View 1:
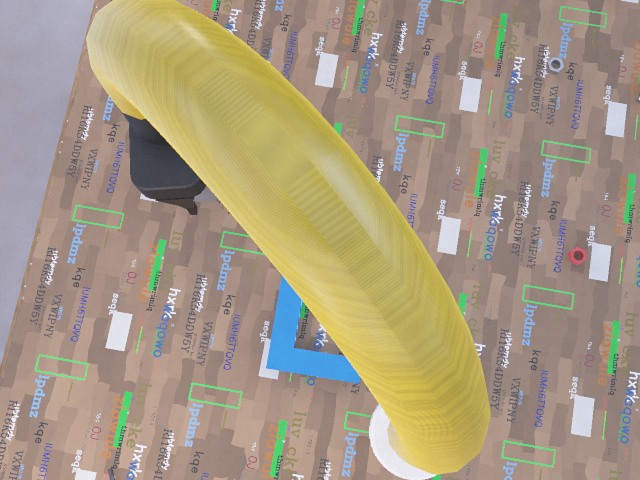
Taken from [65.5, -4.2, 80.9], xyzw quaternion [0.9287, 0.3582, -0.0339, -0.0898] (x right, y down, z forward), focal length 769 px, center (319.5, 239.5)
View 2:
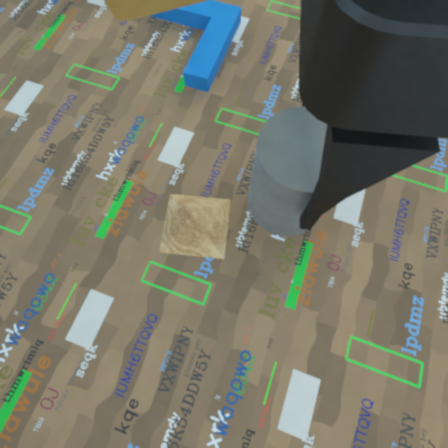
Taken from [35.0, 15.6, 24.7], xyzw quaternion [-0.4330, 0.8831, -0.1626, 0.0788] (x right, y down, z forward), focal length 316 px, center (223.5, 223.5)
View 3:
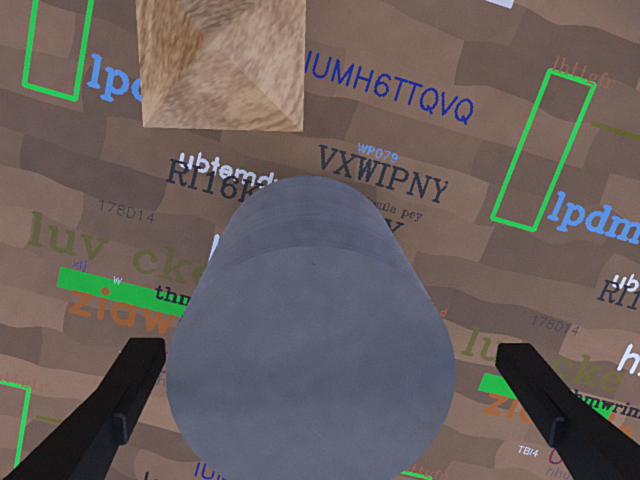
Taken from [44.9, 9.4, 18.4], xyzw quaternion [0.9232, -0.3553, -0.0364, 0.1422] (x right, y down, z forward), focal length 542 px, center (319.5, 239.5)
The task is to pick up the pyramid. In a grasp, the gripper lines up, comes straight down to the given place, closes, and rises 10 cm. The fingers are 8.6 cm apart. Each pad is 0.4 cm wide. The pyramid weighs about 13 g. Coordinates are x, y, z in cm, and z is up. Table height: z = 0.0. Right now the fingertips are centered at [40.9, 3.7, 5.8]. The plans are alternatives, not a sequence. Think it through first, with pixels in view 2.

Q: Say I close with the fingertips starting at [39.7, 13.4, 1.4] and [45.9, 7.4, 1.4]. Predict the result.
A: Open fingertips: [208, 271] and [220, 171]
Their height above the table: 1.4 cm
Way in: clear.
Between the pads: nothing. They close 0.3 cm short of it.
Answer: The fingers miss it, and close on air.

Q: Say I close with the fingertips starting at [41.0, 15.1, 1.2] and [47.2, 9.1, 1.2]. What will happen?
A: Open fingertips: [180, 271] and [195, 172]
Their height above the table: 1.2 cm
Way in: clear.
The fingers overlap it by 0.8 cm from their tips.
They meet a corner or a slope.
That's too steep for friction to hold.
Answer: It slips out of the fingers as they lift.
